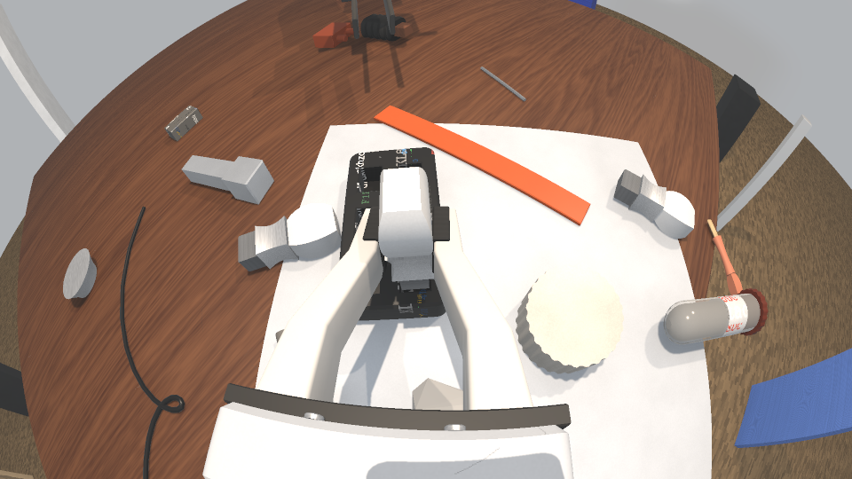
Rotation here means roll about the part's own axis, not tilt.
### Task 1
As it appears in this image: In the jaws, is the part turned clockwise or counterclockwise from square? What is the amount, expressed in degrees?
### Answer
counterclockwise, 5 deg
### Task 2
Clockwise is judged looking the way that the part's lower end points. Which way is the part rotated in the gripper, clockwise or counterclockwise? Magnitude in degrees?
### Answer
counterclockwise, 5 deg
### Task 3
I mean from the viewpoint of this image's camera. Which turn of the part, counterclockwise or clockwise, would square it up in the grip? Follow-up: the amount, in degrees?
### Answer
clockwise, 5 deg
